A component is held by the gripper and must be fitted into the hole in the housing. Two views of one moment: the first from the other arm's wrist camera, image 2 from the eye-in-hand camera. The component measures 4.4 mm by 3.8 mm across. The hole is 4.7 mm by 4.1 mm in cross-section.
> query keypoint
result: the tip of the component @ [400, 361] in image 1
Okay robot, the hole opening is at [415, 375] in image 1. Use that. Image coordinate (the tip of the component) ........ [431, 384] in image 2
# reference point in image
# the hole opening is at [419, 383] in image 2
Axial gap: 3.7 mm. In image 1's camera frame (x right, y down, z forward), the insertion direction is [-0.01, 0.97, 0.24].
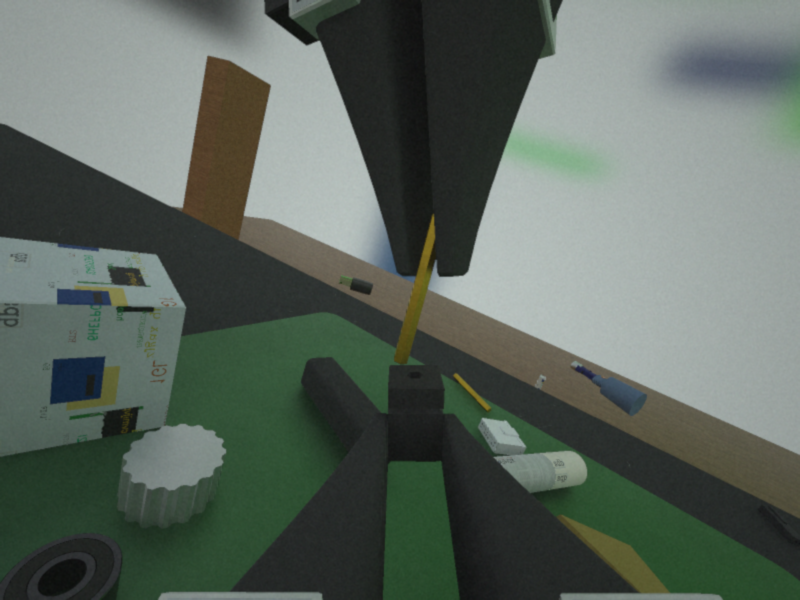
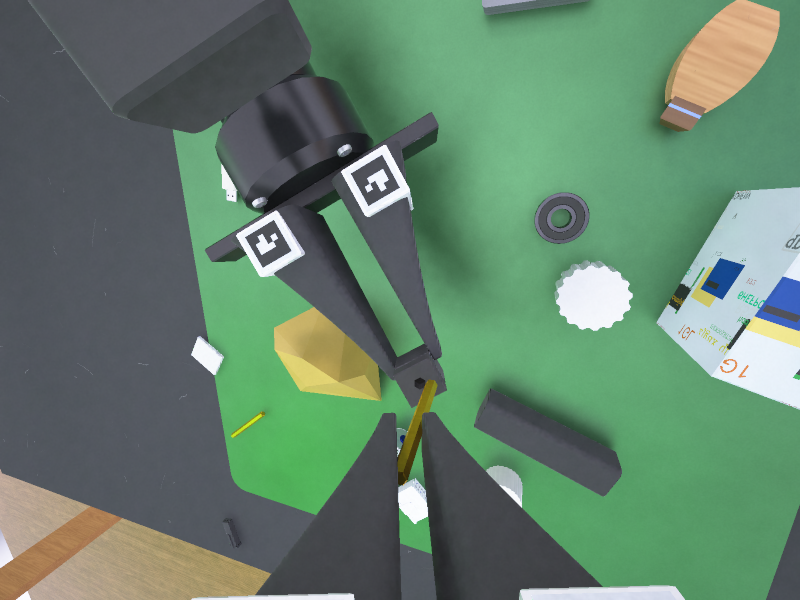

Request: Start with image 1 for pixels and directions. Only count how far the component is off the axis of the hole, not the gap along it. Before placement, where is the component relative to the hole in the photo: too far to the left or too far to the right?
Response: It's too far to the left.
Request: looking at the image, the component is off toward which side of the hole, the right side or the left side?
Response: the left side
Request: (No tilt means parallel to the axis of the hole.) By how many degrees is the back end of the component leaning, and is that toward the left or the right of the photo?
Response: 13.9°, toward the right.
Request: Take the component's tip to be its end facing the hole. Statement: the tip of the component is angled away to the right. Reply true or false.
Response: false
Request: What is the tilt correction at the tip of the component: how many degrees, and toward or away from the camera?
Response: 1.6° away from the camera
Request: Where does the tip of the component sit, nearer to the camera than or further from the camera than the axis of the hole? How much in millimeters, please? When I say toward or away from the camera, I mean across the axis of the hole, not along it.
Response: 1 mm further
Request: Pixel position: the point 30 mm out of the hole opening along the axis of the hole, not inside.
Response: [417, 269]
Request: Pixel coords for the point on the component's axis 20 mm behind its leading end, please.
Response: [418, 294]
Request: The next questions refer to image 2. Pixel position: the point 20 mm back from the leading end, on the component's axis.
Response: [420, 416]
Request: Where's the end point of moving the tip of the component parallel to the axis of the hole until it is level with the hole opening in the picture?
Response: [431, 380]
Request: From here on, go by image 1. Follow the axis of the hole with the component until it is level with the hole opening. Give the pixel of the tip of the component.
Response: [399, 373]
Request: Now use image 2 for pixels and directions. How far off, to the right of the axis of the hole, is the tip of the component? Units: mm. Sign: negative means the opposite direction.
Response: 4
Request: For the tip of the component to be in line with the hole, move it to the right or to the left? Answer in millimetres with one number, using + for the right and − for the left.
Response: -4
